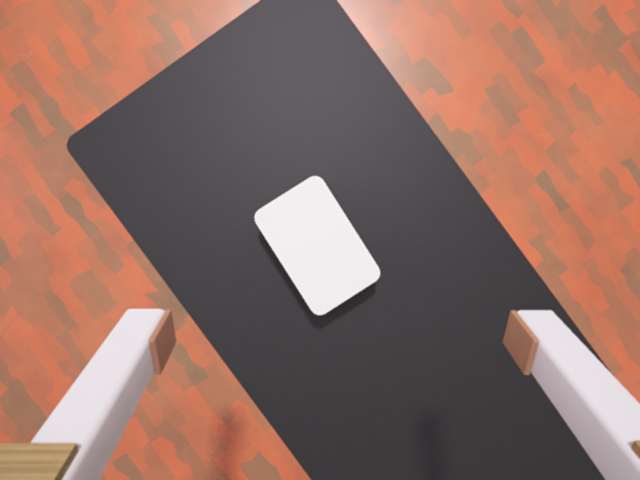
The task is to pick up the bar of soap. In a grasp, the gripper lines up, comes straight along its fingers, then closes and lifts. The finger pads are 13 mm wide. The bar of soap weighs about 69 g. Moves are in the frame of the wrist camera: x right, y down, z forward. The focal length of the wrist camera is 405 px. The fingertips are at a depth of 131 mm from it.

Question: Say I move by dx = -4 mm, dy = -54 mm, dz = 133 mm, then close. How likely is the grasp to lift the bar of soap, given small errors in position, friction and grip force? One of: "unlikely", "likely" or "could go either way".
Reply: could go either way
